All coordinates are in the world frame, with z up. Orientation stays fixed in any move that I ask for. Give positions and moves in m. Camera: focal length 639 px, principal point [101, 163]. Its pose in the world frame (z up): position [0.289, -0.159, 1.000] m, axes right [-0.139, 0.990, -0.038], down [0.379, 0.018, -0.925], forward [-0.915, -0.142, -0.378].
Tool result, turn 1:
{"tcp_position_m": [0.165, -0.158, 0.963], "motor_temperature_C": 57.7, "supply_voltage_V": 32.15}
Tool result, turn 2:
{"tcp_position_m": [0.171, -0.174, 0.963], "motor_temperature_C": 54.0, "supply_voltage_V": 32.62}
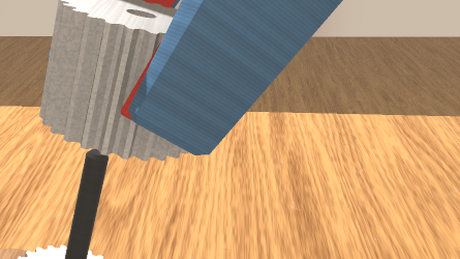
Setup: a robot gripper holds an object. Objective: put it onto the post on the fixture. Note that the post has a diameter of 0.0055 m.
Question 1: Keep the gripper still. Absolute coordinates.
[0.171, -0.174, 0.963]

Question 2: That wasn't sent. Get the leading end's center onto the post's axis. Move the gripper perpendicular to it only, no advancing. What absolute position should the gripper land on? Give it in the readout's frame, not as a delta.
[0.152, -0.178, 0.964]
